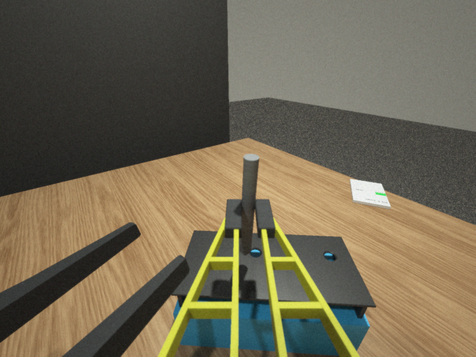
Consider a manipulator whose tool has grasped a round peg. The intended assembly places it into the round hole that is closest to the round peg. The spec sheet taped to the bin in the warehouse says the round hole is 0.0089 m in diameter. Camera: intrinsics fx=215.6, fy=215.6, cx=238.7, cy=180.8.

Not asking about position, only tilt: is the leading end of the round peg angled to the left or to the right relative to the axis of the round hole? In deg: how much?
1.6° left

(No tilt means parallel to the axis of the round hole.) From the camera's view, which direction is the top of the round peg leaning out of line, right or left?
Right

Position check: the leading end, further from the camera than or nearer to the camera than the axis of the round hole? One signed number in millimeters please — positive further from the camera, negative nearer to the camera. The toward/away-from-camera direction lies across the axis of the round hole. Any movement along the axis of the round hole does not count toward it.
-12.8

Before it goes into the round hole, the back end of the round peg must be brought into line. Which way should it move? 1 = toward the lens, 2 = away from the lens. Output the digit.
2

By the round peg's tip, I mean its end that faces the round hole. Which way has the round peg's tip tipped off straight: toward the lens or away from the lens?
Away from the lens, by 2.9°.

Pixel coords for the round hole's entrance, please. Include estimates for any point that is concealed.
x=255, y=252

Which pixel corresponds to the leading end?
x=245, y=254

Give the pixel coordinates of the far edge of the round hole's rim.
x=255, y=248

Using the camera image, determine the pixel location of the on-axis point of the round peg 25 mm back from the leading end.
x=246, y=229

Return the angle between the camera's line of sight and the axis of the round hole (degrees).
43.0
